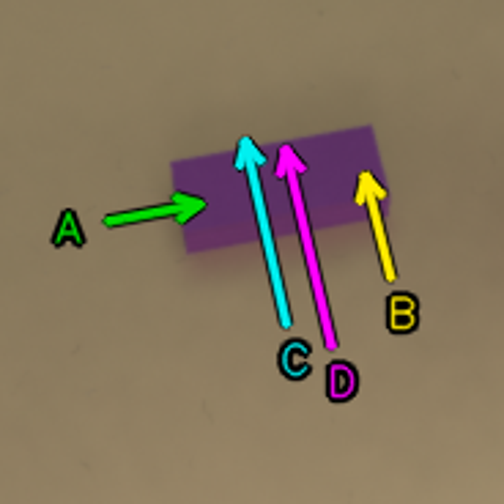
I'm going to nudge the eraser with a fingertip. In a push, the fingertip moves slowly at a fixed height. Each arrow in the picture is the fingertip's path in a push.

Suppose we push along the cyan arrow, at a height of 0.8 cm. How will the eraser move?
It slides, and turns clockwise by about 55° (seen from above).
